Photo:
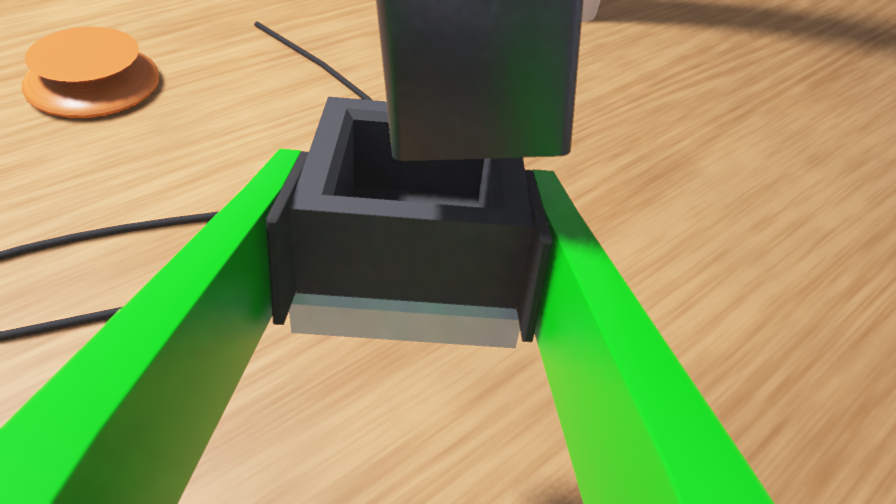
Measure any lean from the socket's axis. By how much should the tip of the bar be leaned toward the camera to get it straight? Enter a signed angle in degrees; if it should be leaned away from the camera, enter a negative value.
-2°
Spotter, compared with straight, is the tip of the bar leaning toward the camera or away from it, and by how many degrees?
Toward the camera, 2°
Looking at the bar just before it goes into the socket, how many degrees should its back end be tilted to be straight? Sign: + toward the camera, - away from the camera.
+2°
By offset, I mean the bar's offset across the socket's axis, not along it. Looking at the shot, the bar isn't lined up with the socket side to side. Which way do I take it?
Left
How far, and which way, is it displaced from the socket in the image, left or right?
11.2 mm right
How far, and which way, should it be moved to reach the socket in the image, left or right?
11.2 mm left
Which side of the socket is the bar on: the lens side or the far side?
the lens side
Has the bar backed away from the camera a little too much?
No
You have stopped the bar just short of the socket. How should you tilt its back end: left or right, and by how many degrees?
Right, 7°
